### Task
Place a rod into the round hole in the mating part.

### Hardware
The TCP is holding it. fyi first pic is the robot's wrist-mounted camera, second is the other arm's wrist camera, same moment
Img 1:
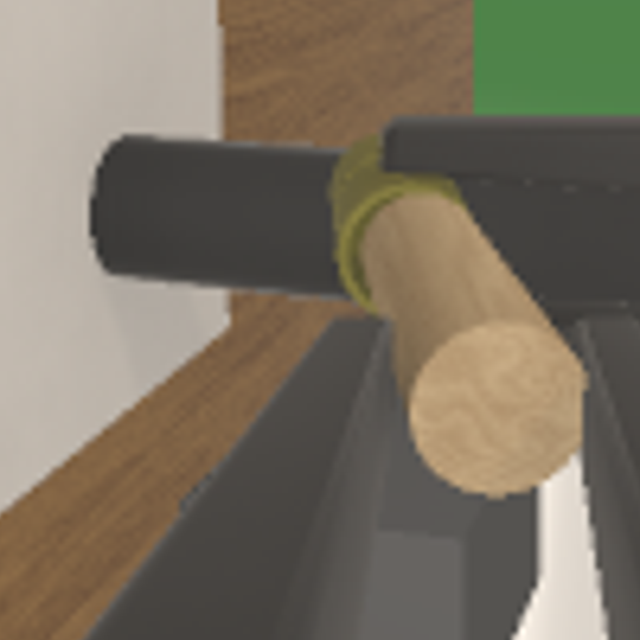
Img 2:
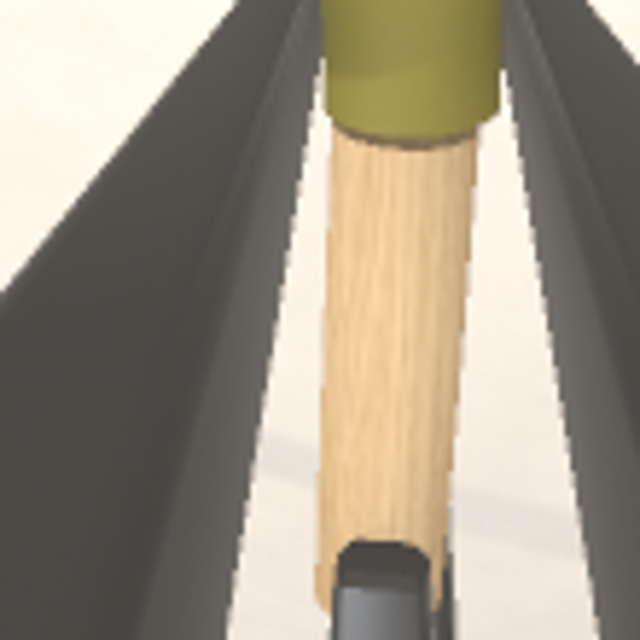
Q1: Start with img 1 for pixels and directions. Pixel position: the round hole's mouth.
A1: [409, 254]

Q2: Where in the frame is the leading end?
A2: [421, 253]

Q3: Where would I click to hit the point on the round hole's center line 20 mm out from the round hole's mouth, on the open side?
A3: [421, 293]

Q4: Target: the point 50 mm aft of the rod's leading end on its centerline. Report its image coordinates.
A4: [469, 346]

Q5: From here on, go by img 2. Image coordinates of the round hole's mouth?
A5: [412, 103]

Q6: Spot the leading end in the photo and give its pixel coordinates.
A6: [405, 122]

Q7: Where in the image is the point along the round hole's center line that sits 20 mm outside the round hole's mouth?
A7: [412, 254]

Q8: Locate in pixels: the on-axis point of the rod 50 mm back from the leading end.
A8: [385, 469]

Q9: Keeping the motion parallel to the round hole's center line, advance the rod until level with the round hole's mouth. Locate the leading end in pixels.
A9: [405, 108]

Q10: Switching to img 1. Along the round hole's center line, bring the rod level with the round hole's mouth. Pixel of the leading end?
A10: [420, 249]

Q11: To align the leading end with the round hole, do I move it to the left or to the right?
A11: left

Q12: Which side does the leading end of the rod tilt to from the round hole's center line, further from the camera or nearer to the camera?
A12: further

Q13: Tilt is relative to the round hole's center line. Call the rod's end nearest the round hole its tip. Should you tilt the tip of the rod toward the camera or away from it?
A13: toward

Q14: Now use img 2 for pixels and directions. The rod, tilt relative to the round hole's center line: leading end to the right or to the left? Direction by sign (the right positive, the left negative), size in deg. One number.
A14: 3

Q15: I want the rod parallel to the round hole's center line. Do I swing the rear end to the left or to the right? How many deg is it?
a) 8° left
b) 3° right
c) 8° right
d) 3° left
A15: b
